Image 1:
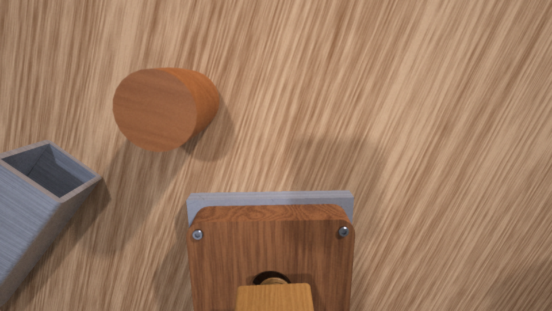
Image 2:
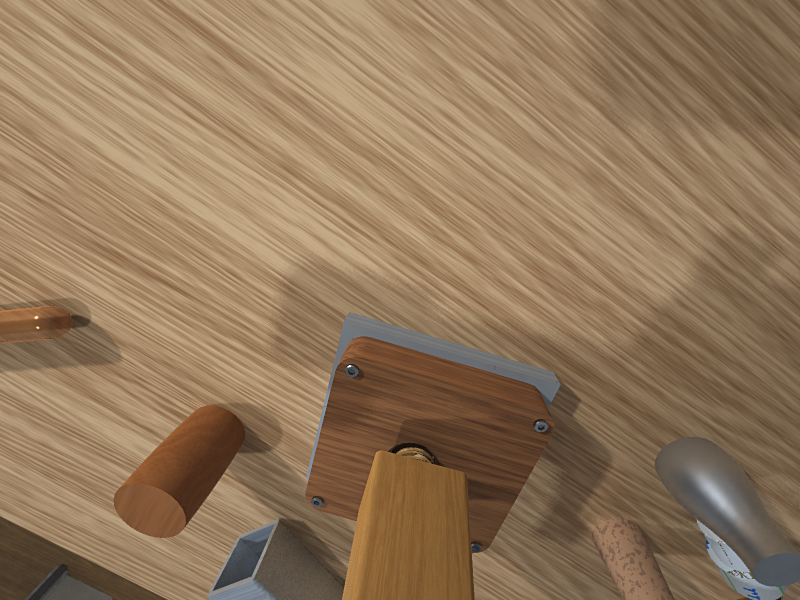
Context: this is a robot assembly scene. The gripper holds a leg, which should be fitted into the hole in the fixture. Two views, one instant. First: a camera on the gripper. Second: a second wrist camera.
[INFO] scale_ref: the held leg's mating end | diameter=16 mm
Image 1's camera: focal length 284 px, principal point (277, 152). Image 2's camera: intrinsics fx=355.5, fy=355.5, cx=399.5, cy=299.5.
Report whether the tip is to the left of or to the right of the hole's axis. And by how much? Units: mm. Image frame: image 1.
1.9 mm right

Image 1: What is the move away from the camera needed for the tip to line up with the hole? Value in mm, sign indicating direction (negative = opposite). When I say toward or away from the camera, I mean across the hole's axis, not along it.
-0.1

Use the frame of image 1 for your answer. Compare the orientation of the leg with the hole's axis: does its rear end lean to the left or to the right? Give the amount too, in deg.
0 degrees
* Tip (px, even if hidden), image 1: (274, 290)
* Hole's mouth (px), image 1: (270, 289)
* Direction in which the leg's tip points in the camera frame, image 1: [-0.03, -0.27, 0.96]
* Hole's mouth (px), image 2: (411, 465)
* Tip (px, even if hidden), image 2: (413, 462)
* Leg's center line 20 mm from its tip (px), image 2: (409, 512)
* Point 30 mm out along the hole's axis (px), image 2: (405, 545)
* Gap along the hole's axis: 0.6 mm
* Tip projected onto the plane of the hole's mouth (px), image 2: (413, 461)
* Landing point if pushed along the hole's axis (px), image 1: (274, 289)

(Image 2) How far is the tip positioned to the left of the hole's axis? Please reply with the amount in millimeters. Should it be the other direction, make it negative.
-0.5
